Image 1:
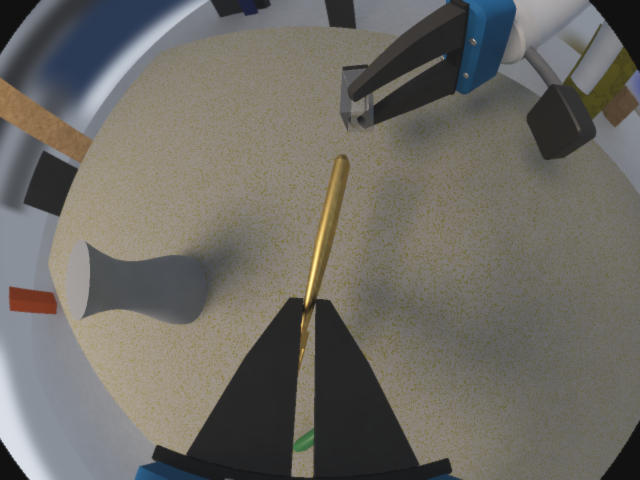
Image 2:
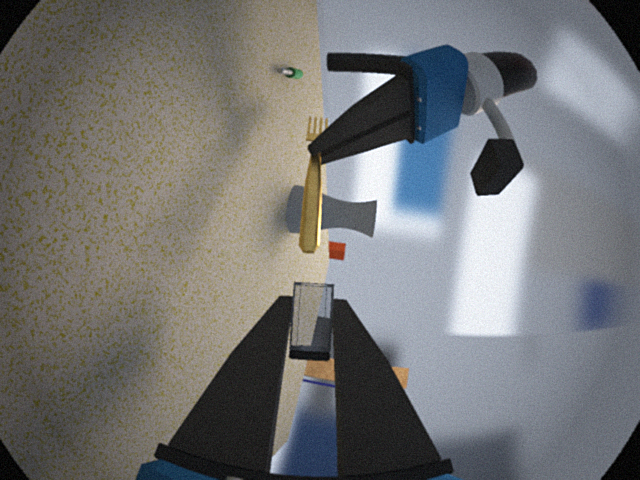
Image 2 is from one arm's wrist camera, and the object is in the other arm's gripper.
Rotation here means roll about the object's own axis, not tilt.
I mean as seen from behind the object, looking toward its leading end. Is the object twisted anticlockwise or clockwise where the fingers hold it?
anticlockwise

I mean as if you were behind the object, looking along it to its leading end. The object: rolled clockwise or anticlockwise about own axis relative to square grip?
anticlockwise
